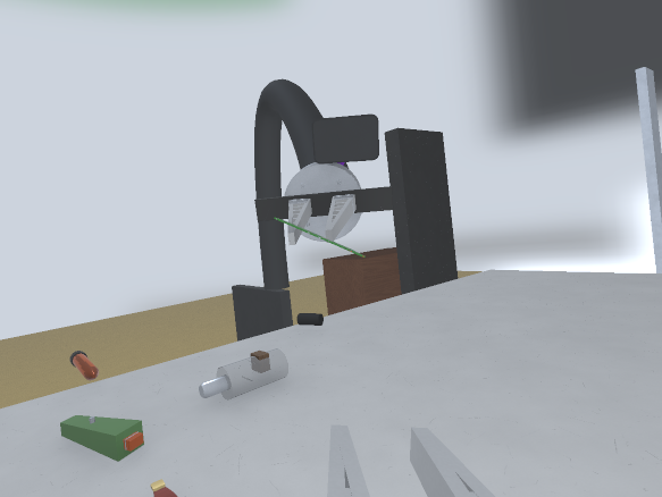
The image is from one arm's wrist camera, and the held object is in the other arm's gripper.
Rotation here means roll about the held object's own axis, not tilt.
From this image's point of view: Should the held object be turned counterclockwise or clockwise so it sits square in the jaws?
Counterclockwise
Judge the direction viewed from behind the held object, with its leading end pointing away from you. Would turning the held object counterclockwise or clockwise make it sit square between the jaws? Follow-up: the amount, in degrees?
Clockwise, 28°
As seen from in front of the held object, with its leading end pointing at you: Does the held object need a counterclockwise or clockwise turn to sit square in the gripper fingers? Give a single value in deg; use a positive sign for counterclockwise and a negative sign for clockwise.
28
